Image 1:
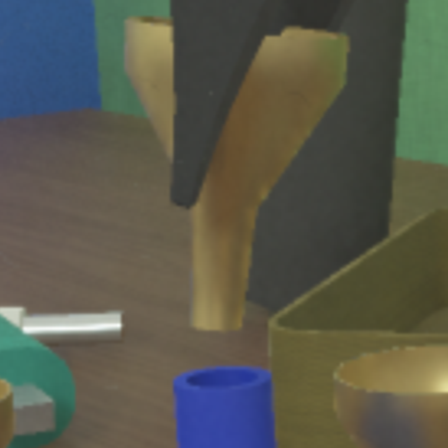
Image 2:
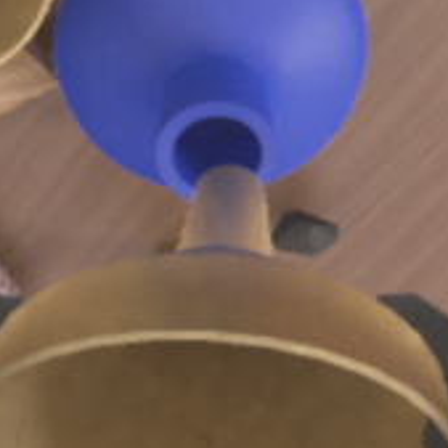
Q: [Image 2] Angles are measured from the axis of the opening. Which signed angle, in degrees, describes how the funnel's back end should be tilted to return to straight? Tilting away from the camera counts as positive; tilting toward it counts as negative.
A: +7°
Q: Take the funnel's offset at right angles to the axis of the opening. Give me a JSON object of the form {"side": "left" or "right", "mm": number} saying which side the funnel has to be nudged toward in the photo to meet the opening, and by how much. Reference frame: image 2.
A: {"side": "left", "mm": 1.5}
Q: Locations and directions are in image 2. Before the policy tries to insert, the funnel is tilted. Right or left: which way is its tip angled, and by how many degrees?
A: Right, 4 degrees
